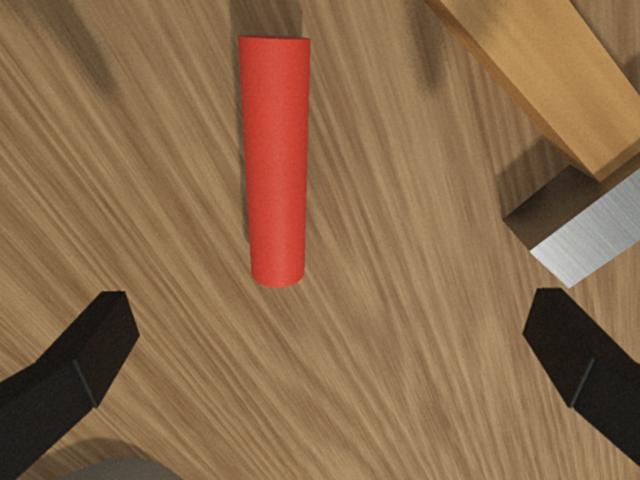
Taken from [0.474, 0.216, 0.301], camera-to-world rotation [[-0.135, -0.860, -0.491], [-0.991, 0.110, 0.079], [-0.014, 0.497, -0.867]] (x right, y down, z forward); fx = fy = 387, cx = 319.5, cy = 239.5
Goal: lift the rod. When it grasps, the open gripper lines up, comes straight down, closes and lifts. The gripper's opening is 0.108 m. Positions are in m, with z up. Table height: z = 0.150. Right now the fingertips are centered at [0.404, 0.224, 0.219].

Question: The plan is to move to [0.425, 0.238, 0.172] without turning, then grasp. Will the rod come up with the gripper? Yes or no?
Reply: No

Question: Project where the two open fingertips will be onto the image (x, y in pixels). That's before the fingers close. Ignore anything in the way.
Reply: [131, 186] and [434, 182]
